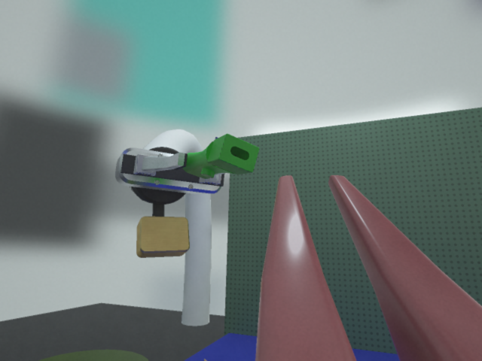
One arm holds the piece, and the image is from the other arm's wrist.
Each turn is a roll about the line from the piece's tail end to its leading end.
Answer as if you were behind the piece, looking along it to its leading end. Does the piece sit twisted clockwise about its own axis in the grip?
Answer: No
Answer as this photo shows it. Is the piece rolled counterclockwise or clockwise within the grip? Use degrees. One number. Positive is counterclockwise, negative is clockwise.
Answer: -11
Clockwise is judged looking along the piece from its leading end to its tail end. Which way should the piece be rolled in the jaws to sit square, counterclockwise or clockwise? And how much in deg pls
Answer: Counterclockwise, 11°
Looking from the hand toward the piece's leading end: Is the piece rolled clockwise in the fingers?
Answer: No
